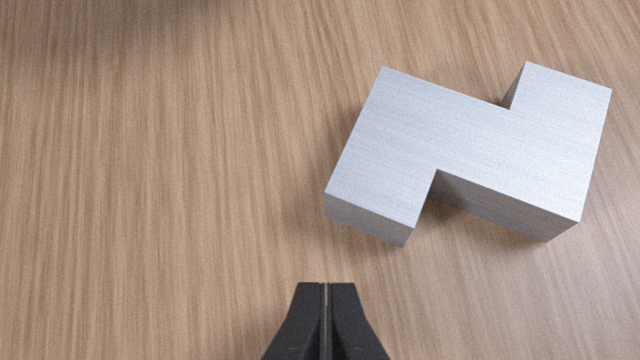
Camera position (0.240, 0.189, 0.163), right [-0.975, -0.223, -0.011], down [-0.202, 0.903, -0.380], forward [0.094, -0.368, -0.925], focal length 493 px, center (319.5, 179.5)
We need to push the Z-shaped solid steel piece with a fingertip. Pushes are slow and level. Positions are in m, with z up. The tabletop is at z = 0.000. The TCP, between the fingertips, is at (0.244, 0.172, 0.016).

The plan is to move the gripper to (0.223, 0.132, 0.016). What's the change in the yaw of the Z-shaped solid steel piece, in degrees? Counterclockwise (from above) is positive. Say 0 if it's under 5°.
0
